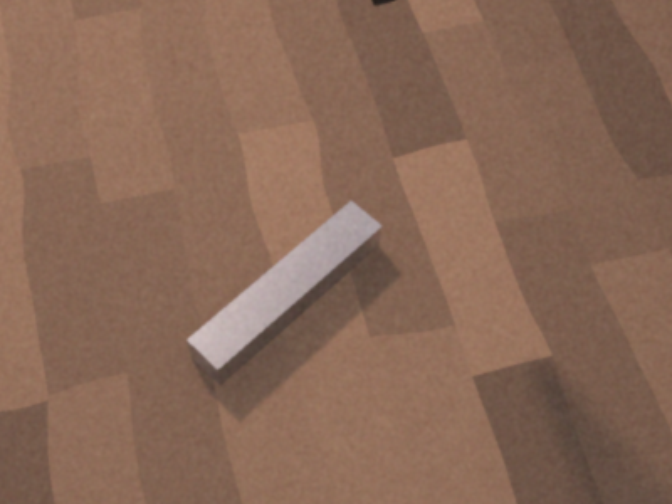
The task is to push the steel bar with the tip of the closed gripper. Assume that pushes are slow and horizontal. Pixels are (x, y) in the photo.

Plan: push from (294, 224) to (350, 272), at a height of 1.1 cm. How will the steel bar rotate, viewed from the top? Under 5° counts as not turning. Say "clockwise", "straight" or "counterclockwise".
clockwise
